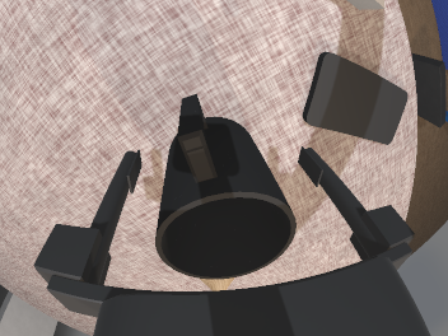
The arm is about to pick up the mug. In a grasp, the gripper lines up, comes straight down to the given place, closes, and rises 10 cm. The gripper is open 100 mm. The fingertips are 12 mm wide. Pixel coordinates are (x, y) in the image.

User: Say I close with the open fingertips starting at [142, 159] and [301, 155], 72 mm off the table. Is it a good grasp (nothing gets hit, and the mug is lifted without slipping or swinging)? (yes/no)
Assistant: yes
